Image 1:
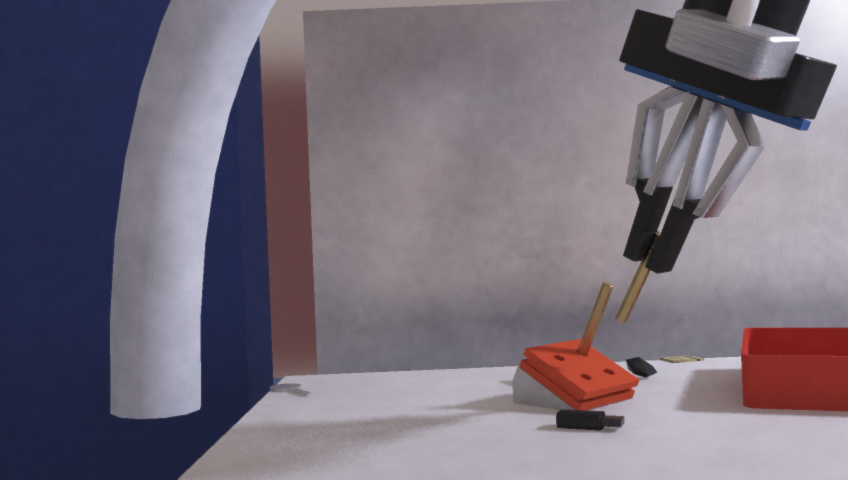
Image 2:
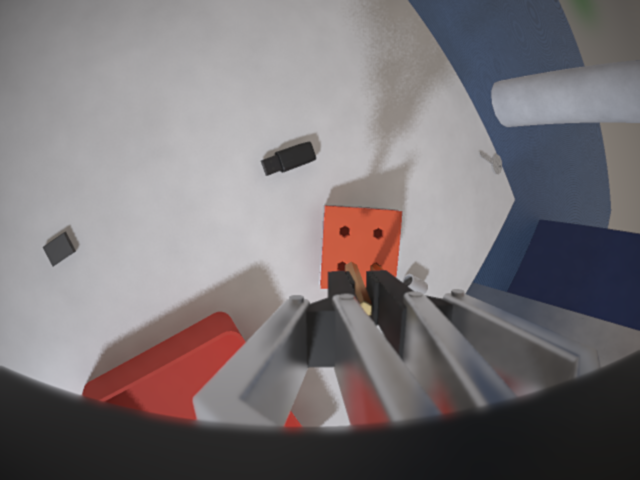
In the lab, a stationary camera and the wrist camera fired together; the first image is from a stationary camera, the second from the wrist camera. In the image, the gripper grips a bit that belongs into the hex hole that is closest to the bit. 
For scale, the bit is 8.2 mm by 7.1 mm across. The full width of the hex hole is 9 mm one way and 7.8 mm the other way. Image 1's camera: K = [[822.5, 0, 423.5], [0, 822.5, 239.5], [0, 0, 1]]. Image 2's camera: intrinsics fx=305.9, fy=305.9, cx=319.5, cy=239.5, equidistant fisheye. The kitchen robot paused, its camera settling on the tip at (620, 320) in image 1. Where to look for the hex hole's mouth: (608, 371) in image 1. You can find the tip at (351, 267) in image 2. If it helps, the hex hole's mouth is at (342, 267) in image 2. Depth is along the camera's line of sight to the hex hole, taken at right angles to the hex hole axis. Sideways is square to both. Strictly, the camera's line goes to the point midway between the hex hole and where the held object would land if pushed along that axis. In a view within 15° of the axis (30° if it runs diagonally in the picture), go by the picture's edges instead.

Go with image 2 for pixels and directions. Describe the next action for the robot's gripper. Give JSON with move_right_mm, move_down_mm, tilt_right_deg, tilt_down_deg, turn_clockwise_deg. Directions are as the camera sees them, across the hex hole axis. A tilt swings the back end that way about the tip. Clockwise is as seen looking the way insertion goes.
{"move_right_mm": -1.3, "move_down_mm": 9.0, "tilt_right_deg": 3, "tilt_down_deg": -2, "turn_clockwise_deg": 4}
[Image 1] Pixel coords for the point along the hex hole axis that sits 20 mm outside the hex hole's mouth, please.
(618, 347)
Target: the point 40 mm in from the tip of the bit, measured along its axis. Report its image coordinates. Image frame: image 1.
(643, 270)
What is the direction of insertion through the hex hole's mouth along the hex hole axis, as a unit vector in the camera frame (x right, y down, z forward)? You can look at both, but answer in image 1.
[-0.26, 0.91, 0.33]
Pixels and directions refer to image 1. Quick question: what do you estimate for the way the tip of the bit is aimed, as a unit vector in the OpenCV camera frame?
[-0.32, 0.89, 0.33]
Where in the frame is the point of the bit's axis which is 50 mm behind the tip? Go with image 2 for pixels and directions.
(359, 295)
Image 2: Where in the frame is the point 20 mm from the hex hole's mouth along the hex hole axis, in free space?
(345, 273)
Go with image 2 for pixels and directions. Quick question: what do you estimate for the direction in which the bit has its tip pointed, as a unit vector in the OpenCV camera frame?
[0.02, -0.17, 0.99]
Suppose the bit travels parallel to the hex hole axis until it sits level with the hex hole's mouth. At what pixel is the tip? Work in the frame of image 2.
(344, 255)
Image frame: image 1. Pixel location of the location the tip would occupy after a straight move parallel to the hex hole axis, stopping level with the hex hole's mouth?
(600, 372)
